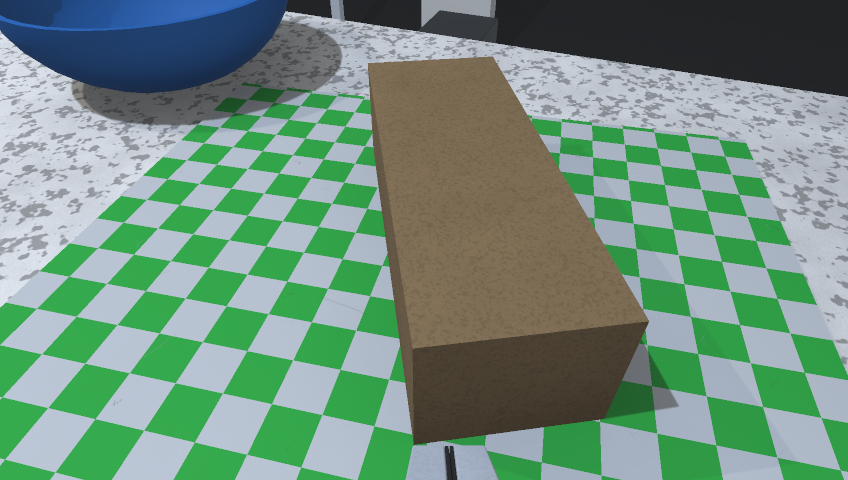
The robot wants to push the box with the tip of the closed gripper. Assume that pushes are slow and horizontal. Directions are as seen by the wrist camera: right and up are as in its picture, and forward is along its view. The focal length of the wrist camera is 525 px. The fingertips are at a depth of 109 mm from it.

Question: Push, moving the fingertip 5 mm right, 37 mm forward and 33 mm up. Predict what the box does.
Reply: It slides along with almost no turn.

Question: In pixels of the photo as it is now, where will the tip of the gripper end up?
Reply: (459, 293)

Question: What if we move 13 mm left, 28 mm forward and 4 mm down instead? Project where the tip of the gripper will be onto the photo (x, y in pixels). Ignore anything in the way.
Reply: (394, 438)

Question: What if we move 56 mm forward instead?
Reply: (440, 392)

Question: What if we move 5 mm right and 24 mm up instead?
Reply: (471, 353)
